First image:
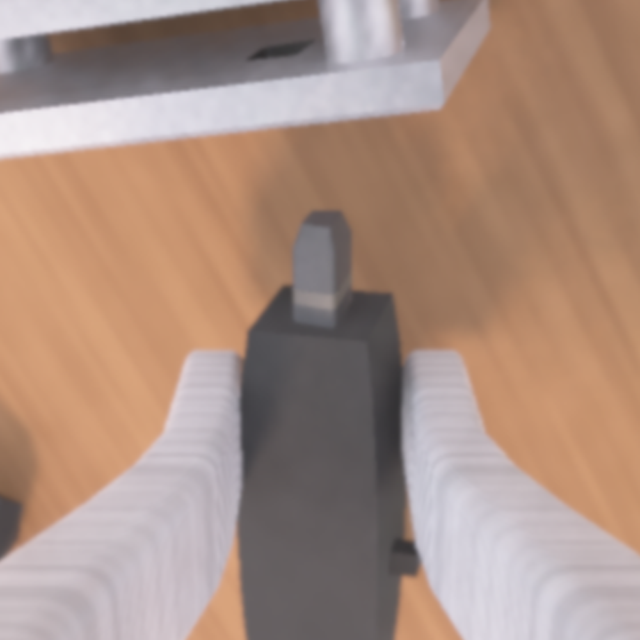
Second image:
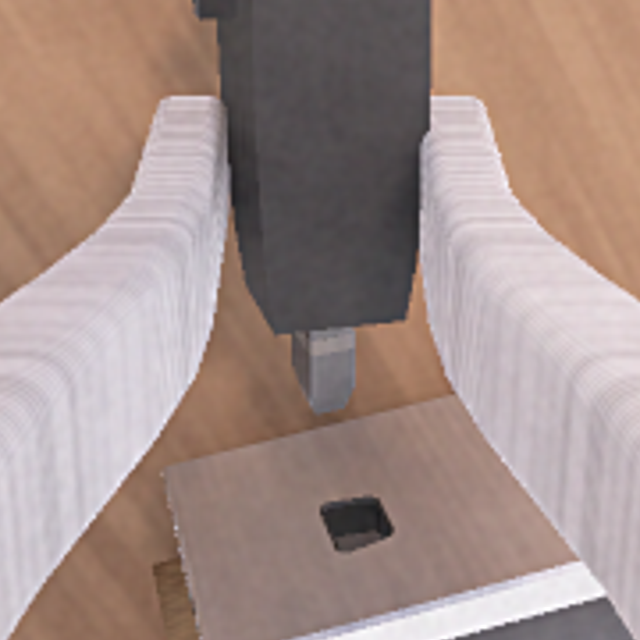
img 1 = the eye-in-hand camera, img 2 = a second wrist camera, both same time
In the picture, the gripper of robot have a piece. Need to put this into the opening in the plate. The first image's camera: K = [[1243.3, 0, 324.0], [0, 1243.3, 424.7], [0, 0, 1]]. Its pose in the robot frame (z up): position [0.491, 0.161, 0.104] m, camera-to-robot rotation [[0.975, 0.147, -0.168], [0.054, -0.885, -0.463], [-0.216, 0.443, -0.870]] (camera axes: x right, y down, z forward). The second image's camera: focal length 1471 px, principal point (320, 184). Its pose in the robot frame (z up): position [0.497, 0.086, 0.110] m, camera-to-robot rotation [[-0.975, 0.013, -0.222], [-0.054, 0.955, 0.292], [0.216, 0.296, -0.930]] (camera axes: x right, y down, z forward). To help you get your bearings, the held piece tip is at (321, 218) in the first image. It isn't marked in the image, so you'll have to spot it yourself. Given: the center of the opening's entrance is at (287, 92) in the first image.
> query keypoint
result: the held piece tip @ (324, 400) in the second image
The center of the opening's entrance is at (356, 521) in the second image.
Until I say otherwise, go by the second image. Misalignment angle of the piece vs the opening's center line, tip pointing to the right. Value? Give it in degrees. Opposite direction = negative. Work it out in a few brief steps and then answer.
Tip at (324, 400)
20 mm back along its center line: (320, 131)
If it were straight, that would be at (278, 138)
The difference has a component of 43.2 px to the right
At about 14.77 px/mm, that's 43.2 / 14.77 = 2.9 mm
Its rear end leans asin(2.9 / 20) = 8° that way, so its tip points to the left
So: -8
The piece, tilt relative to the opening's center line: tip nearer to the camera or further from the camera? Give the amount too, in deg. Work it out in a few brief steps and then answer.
If it were straight, the piece would be seen about 62° from end-on
It's seen about 65° from end-on
Its rear end leans 65 - 62 = 3° further from the camera, so its tip points nearer to the camera
So: nearer, 3°
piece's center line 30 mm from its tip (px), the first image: (325, 553)
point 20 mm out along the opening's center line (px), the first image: (330, 352)
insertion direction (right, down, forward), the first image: [-0.15, -0.90, -0.42]
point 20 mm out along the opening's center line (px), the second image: (314, 273)
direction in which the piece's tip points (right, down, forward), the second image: [0.01, 0.96, 0.29]
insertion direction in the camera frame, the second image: [0.15, 0.93, 0.33]
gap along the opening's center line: 9.6 mm
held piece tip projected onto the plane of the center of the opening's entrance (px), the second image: (344, 515)
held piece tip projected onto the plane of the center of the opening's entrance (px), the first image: (300, 88)
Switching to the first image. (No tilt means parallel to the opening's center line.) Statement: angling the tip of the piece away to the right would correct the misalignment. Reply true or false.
false
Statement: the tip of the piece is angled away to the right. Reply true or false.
true
